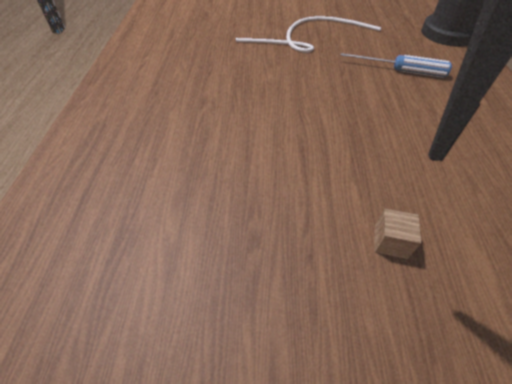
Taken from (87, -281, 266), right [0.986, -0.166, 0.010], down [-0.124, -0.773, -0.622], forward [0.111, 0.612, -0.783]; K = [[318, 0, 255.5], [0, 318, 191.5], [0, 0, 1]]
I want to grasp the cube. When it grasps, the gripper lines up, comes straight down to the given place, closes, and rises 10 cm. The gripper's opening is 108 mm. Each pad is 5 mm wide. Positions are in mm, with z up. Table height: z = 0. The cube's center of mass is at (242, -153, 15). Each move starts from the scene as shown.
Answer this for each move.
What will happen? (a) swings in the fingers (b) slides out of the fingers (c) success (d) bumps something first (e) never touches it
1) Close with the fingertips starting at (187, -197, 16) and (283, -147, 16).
b
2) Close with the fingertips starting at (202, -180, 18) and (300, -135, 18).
b
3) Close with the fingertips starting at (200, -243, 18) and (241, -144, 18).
d
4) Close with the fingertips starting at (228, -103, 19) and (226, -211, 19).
b
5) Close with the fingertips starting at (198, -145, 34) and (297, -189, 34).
e
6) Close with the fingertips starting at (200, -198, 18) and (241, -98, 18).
e
